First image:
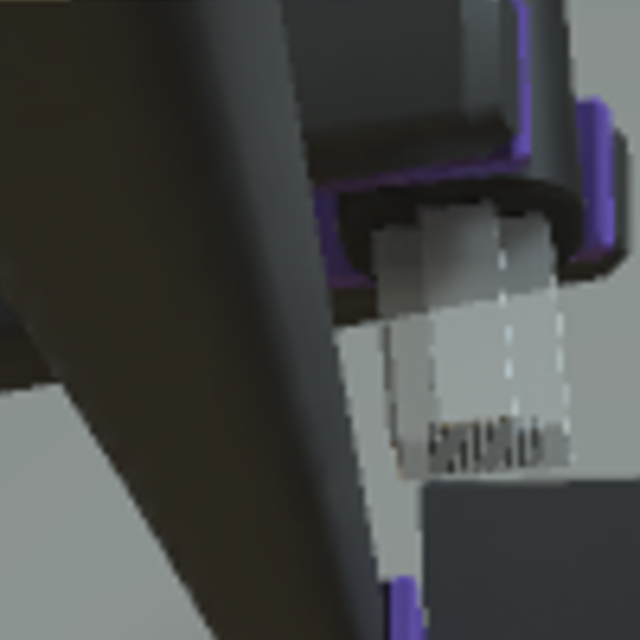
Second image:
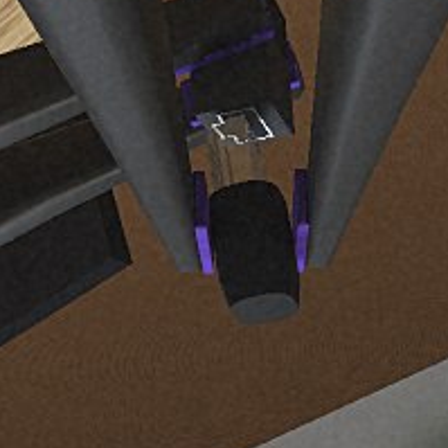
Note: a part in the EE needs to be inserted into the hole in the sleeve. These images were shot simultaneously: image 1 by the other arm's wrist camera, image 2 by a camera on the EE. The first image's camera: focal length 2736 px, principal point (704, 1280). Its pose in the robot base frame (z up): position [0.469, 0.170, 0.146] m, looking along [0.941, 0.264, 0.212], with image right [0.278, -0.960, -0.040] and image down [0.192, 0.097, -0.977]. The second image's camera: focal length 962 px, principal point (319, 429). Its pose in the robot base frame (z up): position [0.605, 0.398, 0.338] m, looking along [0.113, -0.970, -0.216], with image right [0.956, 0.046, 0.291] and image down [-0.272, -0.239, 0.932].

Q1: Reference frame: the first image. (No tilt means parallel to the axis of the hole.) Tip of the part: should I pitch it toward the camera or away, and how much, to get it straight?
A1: Away, 6°

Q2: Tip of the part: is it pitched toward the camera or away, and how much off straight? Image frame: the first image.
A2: Toward, 6°

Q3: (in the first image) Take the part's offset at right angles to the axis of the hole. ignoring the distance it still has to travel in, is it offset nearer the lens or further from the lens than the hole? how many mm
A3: nearer the lens, 0.7 mm

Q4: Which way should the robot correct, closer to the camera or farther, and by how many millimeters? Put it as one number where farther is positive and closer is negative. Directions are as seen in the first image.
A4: +0.7 mm
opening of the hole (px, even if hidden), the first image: (549, 510)
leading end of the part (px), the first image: (482, 456)
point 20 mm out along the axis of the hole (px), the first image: (536, 211)
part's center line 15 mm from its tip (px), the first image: (464, 241)
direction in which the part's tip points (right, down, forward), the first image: [0.09, 0.99, -0.09]
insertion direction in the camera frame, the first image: [0.04, 1.00, 0.01]
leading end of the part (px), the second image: (235, 133)
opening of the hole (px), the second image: (245, 125)
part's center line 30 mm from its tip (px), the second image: (258, 272)
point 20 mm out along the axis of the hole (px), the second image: (252, 219)
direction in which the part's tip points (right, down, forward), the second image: [-0.17, -0.96, 0.24]
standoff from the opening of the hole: 3.5 mm
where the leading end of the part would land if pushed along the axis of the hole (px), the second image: (234, 116)
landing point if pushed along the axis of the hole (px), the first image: (485, 509)
